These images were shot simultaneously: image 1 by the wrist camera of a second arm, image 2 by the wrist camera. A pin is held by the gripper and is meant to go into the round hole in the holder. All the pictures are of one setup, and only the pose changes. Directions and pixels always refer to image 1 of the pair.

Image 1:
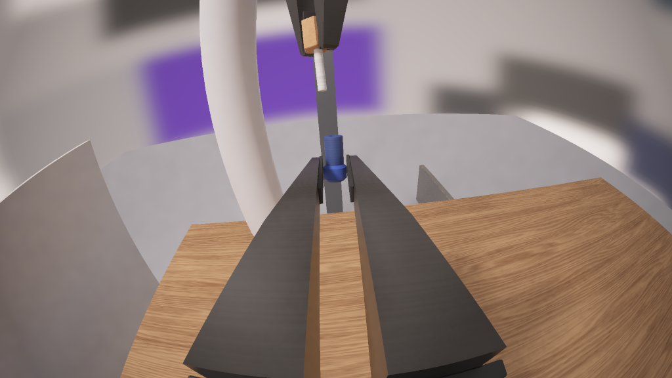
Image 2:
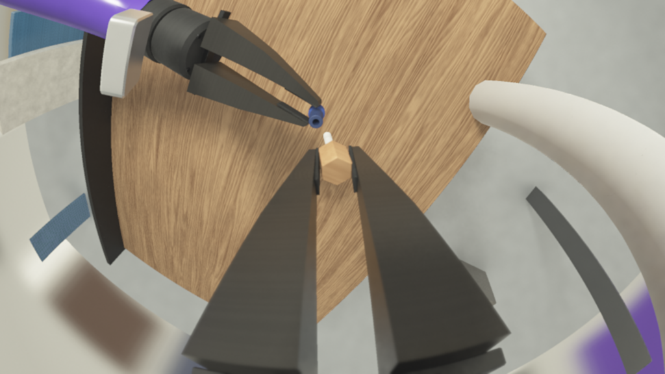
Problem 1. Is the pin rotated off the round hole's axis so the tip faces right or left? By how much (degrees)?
right, 3 degrees

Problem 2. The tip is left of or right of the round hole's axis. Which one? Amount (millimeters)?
left, 5.0 mm

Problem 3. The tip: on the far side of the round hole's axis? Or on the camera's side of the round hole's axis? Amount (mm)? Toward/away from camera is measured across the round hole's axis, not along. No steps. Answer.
far side, 7.1 mm

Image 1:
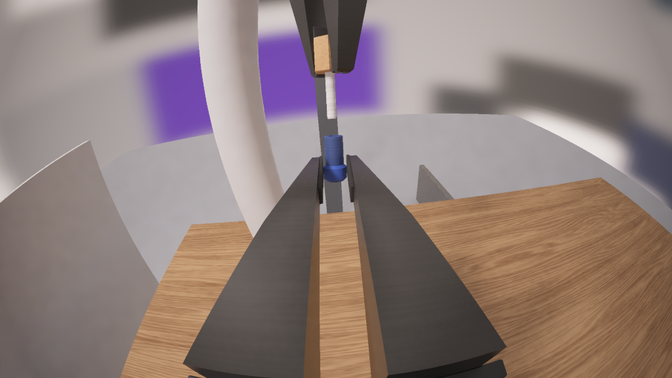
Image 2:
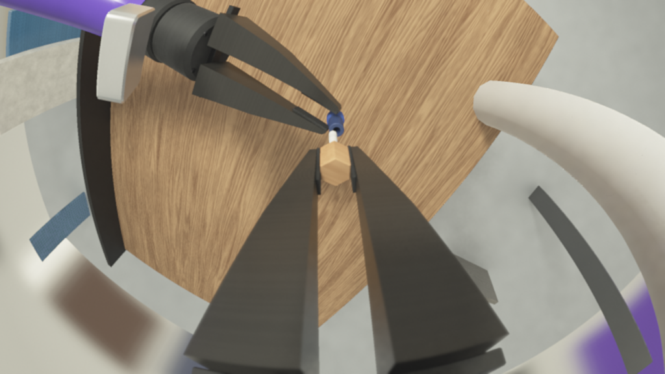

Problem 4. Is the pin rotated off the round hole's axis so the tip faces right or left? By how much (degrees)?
0 degrees

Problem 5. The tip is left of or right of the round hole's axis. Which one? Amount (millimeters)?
left, 0.2 mm

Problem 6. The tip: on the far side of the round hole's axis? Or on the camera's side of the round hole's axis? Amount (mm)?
camera's side, 3.6 mm

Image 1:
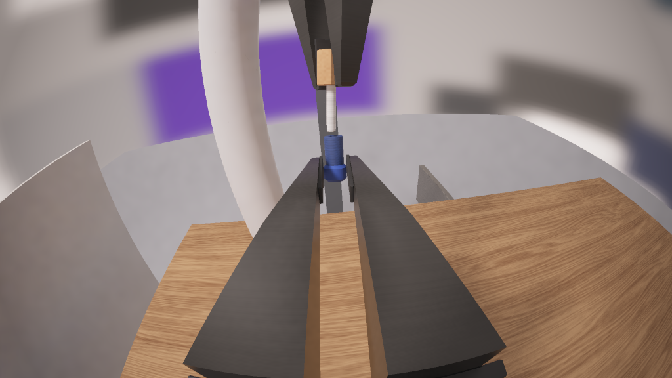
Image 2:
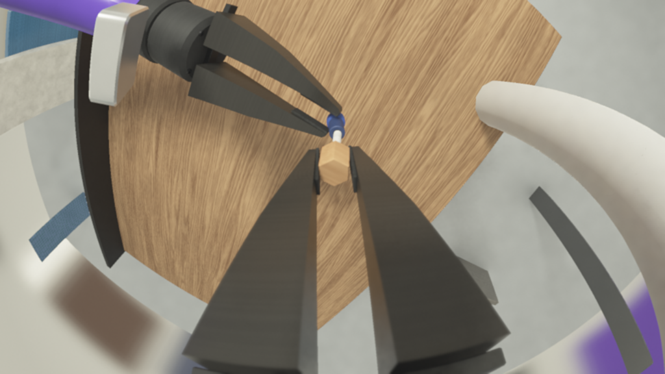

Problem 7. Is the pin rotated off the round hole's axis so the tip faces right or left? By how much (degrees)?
left, 3 degrees

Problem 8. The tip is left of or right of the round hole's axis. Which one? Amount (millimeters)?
left, 1.1 mm

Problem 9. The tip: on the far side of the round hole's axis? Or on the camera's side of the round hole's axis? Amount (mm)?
camera's side, 0.4 mm

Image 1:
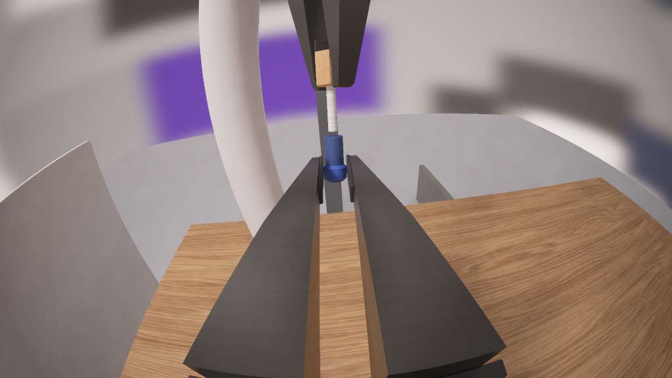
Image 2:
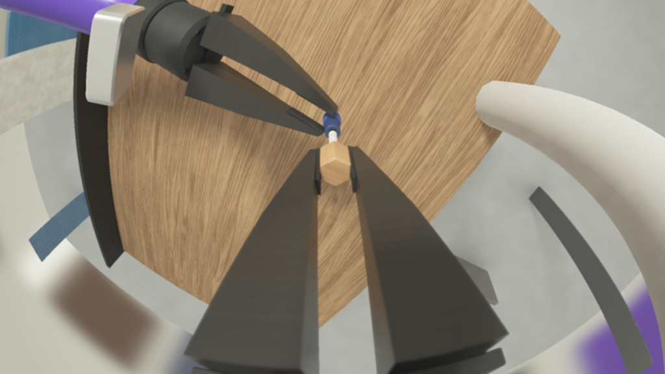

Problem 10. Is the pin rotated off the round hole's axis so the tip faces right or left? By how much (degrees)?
0 degrees

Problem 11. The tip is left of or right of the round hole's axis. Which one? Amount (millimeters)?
0.0 mm

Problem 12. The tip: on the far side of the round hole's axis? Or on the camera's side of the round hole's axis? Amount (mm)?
0.0 mm

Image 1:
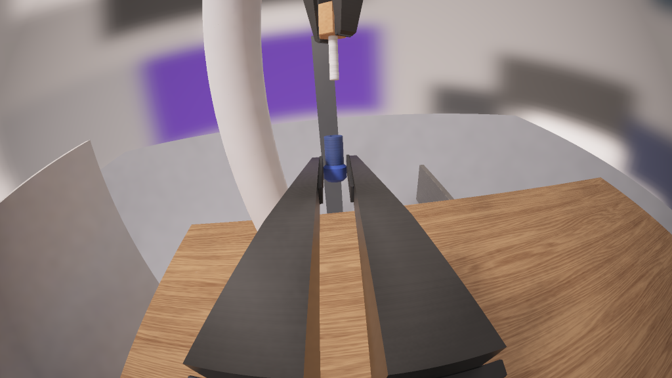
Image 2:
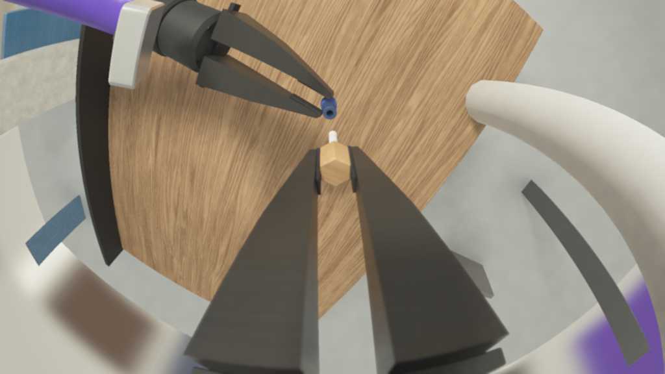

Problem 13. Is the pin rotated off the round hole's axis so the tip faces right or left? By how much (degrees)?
left, 1 degree

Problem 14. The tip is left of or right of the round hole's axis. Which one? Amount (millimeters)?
right, 2.3 mm

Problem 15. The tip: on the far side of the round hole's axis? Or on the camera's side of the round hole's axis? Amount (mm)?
far side, 1.7 mm
